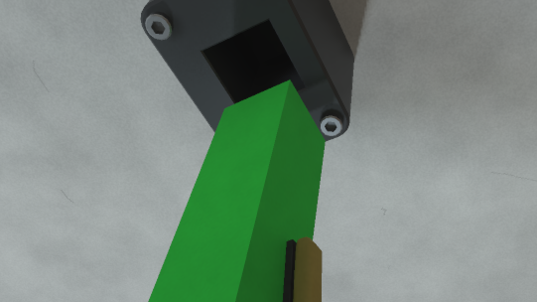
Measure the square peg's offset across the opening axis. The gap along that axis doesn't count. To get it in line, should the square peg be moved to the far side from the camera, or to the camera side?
To the camera side, 8.6 mm.
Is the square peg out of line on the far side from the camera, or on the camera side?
On the far side from the camera, 8.6 mm.
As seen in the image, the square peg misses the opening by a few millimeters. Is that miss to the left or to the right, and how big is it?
To the right, 9.5 mm
